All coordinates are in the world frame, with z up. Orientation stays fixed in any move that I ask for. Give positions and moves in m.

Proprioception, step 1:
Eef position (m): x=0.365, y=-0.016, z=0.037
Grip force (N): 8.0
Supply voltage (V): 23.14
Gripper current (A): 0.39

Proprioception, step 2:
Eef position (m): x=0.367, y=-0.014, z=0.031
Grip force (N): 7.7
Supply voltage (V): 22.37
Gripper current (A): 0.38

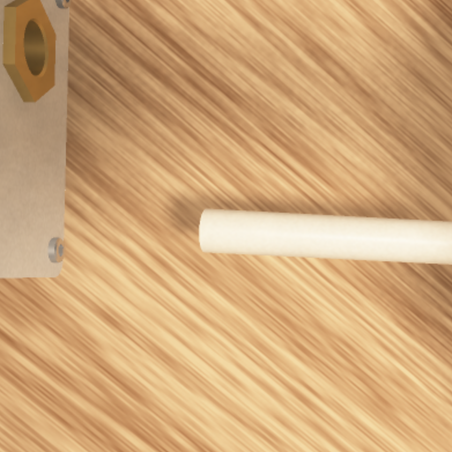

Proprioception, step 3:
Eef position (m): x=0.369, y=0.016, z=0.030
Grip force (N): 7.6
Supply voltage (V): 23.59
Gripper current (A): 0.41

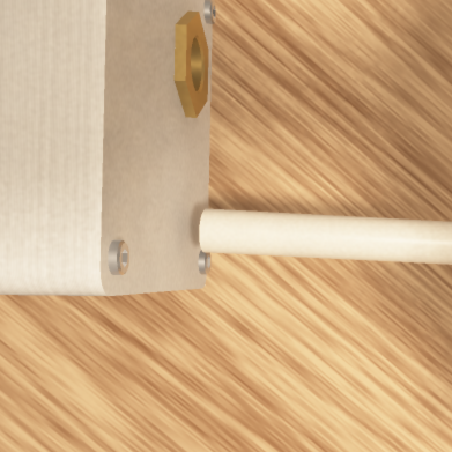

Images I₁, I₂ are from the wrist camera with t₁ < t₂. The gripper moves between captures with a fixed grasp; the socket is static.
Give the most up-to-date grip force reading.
7.6 N

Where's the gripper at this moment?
x=0.369, y=0.016, z=0.030

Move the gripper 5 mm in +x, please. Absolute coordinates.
x=0.374, y=0.016, z=0.030
